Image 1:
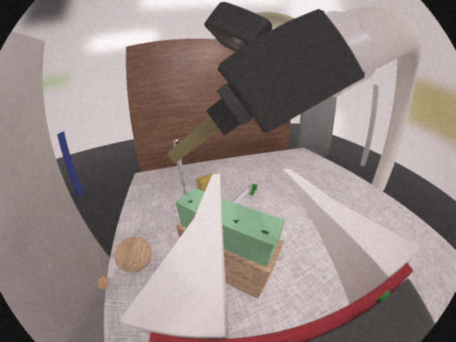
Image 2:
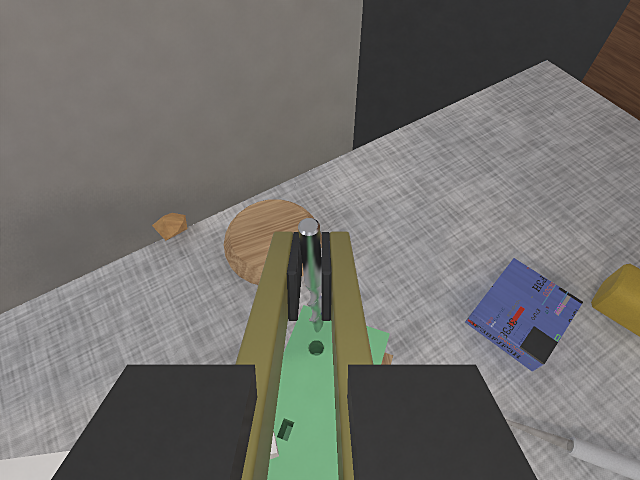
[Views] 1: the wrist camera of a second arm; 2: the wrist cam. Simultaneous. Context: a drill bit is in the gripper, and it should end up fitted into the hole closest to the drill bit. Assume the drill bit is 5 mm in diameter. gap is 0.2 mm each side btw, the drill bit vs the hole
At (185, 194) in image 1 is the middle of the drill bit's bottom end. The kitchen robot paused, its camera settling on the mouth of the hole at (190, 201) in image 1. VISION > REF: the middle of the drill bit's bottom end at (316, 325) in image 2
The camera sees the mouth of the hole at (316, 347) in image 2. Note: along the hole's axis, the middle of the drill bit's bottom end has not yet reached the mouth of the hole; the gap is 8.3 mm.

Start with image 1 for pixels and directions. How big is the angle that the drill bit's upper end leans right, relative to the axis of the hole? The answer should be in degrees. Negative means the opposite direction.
-0.8
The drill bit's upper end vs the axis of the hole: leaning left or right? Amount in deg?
0.8° left
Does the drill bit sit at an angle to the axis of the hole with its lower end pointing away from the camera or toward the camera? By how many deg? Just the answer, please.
0.0°
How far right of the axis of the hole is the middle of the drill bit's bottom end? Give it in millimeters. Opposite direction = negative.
-4.0
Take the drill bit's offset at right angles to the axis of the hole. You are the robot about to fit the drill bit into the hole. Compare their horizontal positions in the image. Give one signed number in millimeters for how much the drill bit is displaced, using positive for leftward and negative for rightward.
+4.0 mm
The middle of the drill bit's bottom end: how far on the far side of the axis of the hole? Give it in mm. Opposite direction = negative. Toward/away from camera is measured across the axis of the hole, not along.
2.7
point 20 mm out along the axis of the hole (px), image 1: (187, 185)
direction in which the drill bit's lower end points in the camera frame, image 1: [0.03, 0.89, 0.45]
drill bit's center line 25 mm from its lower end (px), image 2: (314, 294)
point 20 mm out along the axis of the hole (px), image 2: (314, 327)
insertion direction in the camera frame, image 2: [0.02, 0.54, 0.84]
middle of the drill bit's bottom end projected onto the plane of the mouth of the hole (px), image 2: (317, 334)
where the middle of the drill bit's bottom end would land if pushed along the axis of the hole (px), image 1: (186, 200)
